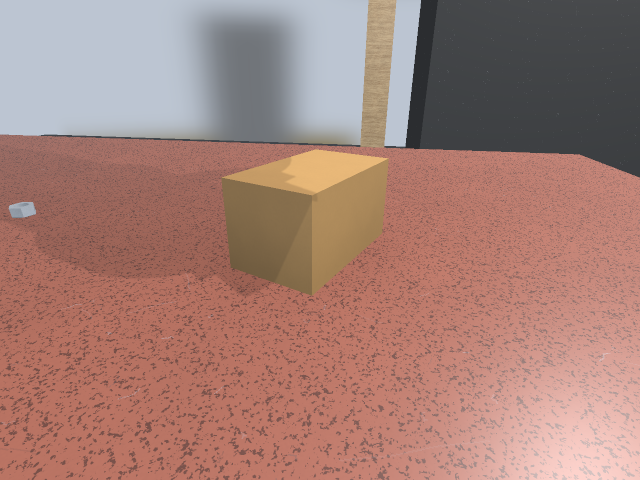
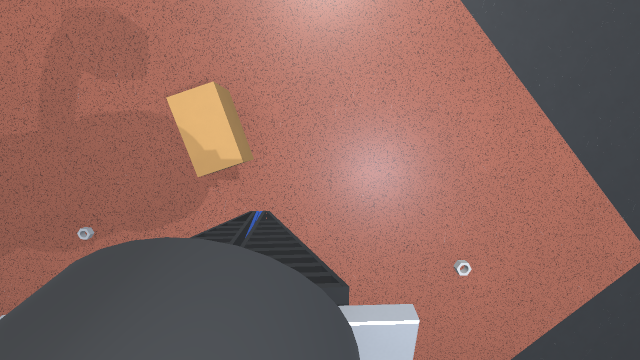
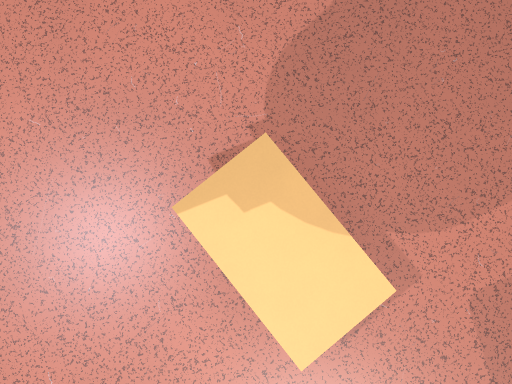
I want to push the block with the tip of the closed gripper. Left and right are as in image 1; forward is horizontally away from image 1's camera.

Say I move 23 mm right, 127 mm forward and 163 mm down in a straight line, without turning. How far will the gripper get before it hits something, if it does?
About 173 mm
